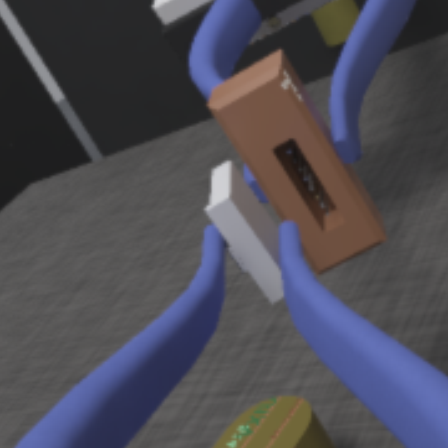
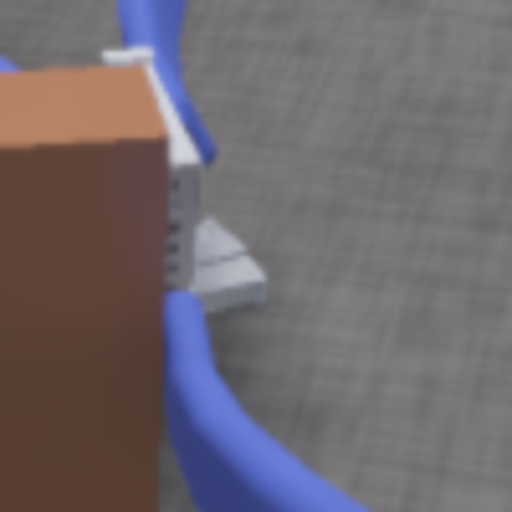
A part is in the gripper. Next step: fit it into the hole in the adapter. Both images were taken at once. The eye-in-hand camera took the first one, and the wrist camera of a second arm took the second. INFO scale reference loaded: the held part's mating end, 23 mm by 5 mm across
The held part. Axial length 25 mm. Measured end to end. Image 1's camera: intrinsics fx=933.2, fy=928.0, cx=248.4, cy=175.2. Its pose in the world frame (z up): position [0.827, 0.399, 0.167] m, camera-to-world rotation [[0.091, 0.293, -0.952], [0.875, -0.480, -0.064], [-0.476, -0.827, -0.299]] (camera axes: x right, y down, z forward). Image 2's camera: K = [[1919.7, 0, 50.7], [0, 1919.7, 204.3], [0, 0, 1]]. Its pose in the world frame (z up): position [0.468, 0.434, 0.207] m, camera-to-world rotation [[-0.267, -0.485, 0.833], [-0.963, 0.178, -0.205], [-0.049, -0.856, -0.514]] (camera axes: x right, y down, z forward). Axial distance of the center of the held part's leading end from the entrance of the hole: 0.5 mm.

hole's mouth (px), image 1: (308, 186)
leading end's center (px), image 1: (249, 204)
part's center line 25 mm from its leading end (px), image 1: (250, 251)
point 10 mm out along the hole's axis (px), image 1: (309, 202)
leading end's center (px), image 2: (172, 259)
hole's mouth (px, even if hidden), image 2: (41, 294)
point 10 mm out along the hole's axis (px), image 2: (30, 243)
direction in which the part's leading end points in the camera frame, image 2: [0.18, 0.49, -0.85]
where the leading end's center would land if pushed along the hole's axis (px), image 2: (173, 261)
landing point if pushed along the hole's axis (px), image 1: (249, 204)

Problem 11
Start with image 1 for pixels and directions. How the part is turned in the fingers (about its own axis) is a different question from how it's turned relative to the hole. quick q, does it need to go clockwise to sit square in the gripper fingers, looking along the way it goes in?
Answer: yes

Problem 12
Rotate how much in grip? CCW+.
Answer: -30°

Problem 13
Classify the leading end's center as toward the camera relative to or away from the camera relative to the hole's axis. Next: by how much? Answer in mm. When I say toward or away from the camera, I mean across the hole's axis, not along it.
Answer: away, 4.9 mm

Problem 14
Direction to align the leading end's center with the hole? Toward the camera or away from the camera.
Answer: toward

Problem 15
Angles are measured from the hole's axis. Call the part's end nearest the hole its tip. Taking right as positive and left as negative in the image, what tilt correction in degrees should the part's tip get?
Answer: 3°

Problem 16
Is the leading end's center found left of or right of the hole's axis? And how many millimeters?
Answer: left, 13.3 mm
